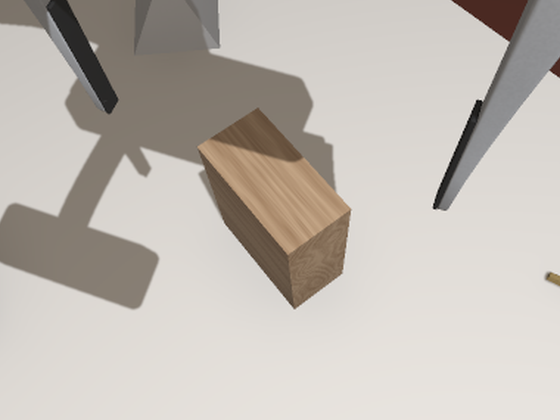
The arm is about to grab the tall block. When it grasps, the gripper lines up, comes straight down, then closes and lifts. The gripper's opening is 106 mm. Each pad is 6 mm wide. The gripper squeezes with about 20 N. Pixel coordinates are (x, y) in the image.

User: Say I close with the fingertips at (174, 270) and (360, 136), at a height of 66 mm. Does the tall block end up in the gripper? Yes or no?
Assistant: Yes
